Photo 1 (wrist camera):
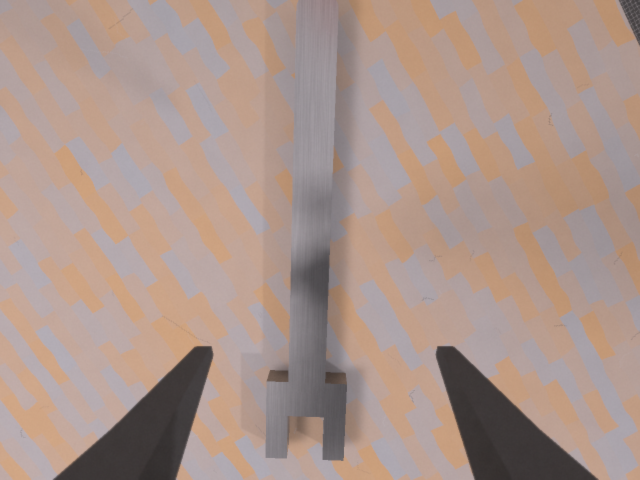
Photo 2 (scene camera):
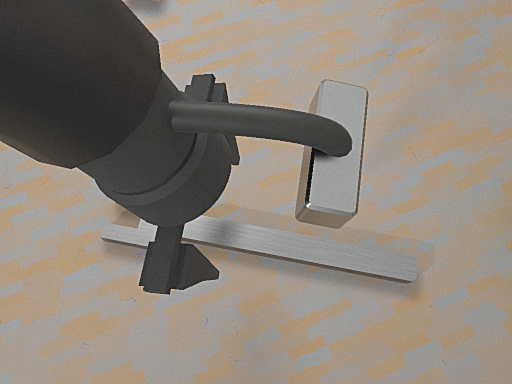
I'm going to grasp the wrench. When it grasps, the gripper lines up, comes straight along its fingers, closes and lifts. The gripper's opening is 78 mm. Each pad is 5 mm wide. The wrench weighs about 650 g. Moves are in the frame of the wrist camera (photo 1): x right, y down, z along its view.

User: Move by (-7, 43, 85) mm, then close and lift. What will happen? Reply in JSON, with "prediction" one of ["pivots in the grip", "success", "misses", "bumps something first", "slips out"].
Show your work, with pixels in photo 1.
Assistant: Open fingertips: (247, 372) and (374, 372)
Their height above the table: 6 mm
Way in: clear.
The fingers overlap it by 8 mm from their tips.
Width at the pads: 47 mm
Once gripped, the pads press on it head-on.
Weight: about 650 g
Center of mass: (310, 267)
That's more twist than the pads can resist.
Answer: {"prediction": "pivots in the grip"}
